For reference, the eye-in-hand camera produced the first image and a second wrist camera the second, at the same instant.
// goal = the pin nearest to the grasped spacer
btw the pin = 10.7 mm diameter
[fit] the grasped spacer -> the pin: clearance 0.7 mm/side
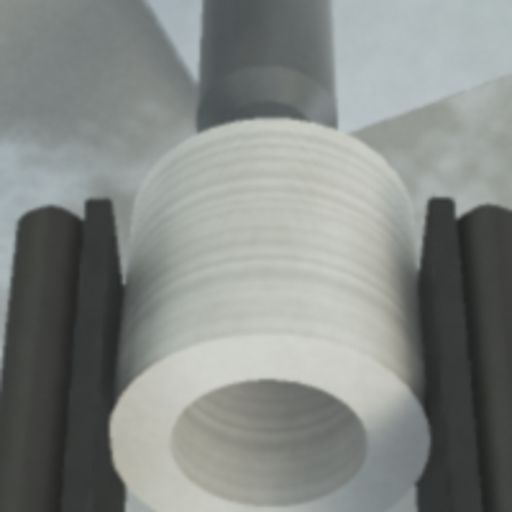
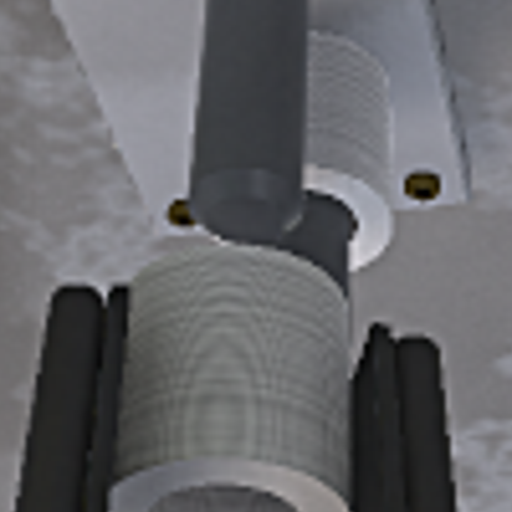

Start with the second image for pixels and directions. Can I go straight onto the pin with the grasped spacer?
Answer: Yes. It's lined up and straight, so guide it straight on.
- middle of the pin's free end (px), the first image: (267, 139)
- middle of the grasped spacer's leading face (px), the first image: (273, 227)
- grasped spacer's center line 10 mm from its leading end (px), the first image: (271, 330)
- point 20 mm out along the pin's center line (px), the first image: (266, 330)
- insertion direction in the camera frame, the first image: [-0.01, -0.71, 0.70]
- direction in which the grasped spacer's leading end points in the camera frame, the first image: [0.01, -0.72, 0.69]
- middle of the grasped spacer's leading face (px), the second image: (234, 311)
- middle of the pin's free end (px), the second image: (244, 221)
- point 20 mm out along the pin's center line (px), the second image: (233, 415)
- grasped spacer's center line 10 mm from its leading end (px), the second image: (229, 413)
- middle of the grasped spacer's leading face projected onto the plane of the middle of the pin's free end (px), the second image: (239, 220)
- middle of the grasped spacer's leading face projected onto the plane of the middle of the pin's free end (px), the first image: (273, 139)

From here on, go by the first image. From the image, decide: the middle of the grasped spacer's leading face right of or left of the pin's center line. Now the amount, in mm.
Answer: 0 mm
